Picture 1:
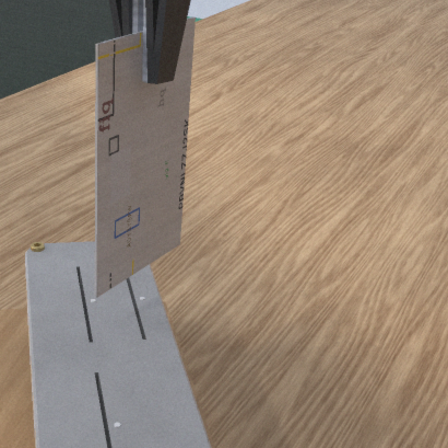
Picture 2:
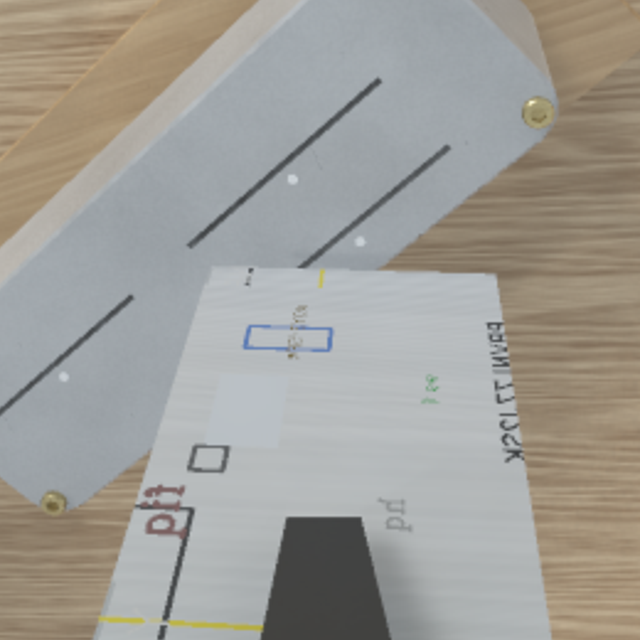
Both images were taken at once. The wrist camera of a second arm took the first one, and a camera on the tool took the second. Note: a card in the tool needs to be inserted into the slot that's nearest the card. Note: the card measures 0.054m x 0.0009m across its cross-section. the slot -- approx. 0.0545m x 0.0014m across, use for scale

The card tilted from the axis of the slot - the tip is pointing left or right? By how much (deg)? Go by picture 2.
1 deg left
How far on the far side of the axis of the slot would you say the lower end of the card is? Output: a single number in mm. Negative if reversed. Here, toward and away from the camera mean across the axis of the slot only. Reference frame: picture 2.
1.4
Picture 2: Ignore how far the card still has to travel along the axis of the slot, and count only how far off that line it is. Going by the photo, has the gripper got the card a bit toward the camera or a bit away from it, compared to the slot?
A bit away from the camera, 1.4 mm.
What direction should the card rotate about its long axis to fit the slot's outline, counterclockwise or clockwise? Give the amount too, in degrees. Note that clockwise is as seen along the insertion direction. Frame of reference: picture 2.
44 deg counterclockwise
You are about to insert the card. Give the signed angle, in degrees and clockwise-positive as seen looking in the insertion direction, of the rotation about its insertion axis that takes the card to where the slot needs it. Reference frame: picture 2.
-44°
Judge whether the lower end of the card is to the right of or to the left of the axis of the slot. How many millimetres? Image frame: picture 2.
1.5 mm right
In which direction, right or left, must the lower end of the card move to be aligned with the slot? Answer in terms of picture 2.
left
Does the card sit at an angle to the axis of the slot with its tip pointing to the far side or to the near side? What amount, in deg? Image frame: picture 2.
1 deg to the far side
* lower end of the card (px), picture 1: [140, 269]
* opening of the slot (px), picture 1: [133, 299]
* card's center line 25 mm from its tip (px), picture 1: [142, 207]
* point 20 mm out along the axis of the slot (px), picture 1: [135, 253]
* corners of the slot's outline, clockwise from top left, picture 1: [122, 265], [125, 265], [146, 337], [142, 338]
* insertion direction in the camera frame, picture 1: [-0.02, 0.84, 0.54]
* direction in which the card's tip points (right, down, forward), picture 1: [-0.02, 0.85, 0.53]
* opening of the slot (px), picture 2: [348, 229]
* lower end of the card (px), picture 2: [351, 271]
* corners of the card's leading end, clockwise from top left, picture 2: [217, 266], [488, 273], [487, 277], [217, 270]
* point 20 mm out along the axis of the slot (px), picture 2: [341, 285]
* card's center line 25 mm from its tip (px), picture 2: [344, 350]
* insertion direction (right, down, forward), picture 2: [0.10, -0.37, 0.92]
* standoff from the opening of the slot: 12.9 mm
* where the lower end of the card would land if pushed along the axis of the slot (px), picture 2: [354, 236]
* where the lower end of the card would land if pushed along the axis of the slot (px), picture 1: [138, 299]
